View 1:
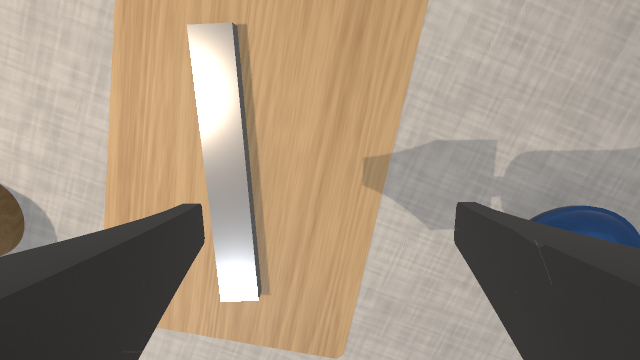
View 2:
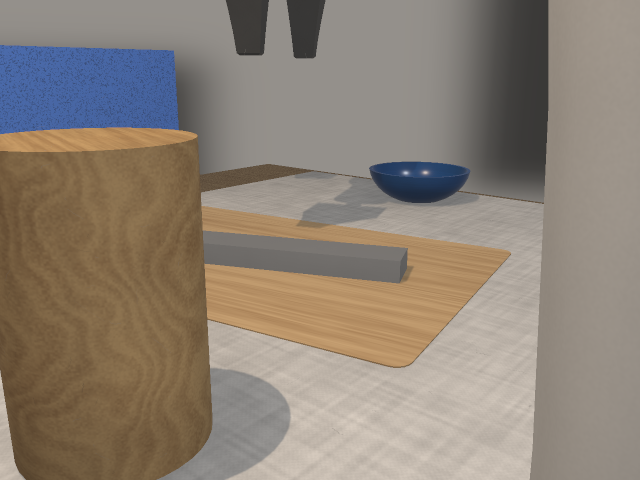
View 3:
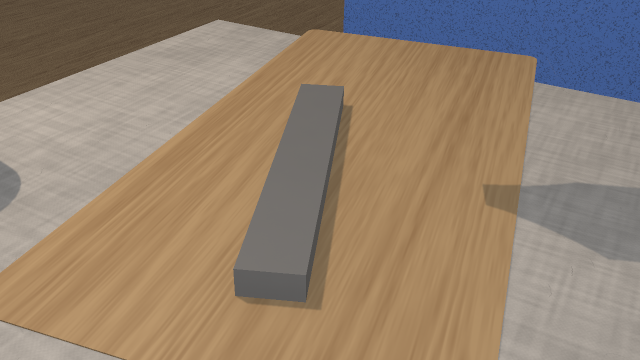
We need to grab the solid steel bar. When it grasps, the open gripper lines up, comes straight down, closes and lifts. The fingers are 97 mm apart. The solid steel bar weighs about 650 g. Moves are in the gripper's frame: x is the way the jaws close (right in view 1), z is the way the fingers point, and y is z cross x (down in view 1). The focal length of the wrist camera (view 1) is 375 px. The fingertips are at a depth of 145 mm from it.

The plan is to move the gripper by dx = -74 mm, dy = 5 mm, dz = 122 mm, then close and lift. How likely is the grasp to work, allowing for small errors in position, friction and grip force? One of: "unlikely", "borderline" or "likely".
borderline
